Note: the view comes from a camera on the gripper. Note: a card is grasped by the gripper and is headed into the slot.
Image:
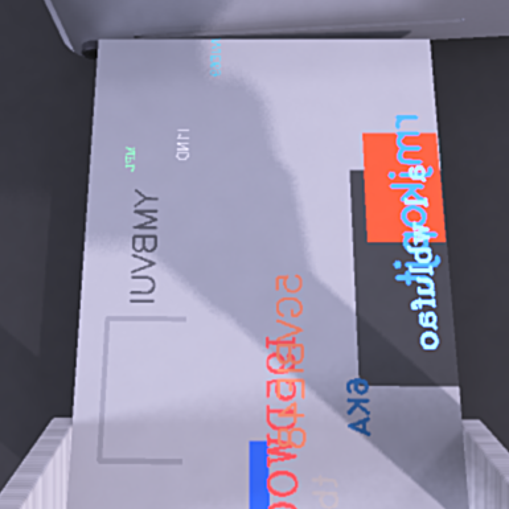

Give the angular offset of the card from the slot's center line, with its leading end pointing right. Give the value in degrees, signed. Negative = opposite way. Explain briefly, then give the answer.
Leading end at (263, 39)
50 mm back along its center line: (265, 355)
If it were straight, that would be at (285, 354)
The difference has a component of 20.1 px left
At about 7.01 px/mm, that's 20.1 / 7.01 = 2.9 mm
Its tail end leans asin(2.9 / 50) = 3° that way, so its leading end points right
Answer: 3
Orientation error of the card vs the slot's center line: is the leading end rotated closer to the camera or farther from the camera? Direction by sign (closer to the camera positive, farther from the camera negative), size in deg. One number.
0
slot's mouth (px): (298, 28)
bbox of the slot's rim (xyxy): [140, 18, 457, 38]
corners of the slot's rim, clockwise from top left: (140, 35), (457, 18), (456, 22), (141, 38)
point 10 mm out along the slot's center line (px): (303, 84)
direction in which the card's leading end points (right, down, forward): [0.01, -0.95, 0.32]
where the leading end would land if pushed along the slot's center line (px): (262, 30)
